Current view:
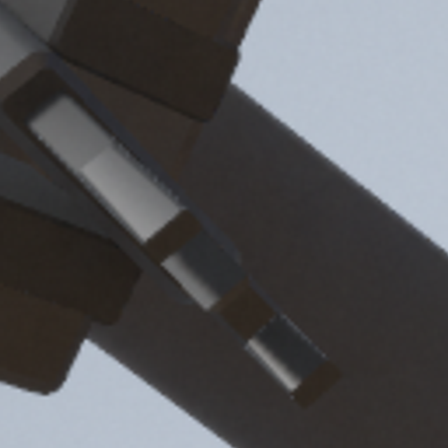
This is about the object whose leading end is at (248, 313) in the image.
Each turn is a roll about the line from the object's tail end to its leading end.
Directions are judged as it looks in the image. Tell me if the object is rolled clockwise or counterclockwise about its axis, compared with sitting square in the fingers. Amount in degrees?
clockwise, 23.4°
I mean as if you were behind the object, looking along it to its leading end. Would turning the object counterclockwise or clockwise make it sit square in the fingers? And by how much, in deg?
clockwise, 23.4°
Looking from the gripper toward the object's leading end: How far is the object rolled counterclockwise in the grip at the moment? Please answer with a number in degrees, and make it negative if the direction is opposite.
23.4
